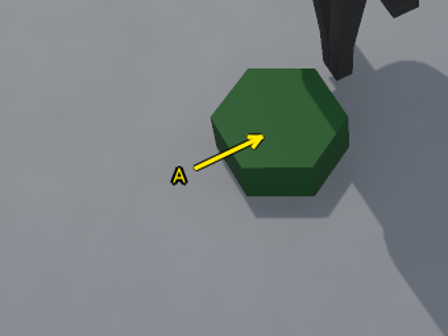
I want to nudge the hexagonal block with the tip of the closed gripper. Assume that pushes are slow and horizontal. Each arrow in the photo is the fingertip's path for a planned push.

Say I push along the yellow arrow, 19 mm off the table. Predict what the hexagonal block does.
It slides along with almost no turn.
